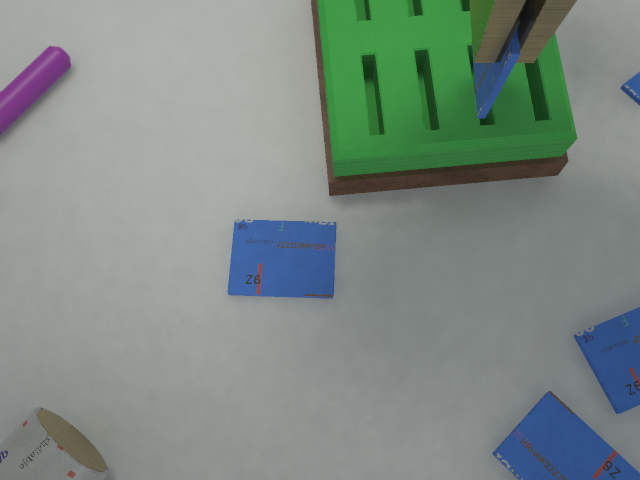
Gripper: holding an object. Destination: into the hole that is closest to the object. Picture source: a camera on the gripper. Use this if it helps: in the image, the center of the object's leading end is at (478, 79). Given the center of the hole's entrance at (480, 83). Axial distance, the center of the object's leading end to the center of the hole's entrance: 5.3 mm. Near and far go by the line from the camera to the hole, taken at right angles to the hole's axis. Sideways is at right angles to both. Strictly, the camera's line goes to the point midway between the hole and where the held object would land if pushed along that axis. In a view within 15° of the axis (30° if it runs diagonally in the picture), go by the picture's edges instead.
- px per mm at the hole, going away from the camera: 3.1

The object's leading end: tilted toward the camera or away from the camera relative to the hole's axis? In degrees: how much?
1 deg toward
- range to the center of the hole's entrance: 19.3 cm
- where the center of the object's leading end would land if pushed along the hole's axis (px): (474, 89)

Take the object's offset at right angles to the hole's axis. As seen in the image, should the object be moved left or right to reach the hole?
Right

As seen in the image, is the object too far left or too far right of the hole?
Too far left

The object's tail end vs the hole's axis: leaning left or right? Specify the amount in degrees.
1 deg right
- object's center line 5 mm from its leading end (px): (482, 70)

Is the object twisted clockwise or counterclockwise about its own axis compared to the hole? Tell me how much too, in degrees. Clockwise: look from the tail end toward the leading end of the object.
5 deg clockwise

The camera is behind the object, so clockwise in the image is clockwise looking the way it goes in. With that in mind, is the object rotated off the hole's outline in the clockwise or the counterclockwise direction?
It's rotated off in the clockwise direction.
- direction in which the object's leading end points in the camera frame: [0.00, 0.27, 0.96]
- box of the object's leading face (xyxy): [471, 42, 484, 118]

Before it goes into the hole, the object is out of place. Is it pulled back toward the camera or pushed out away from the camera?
Pulled back

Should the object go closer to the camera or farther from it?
Farther
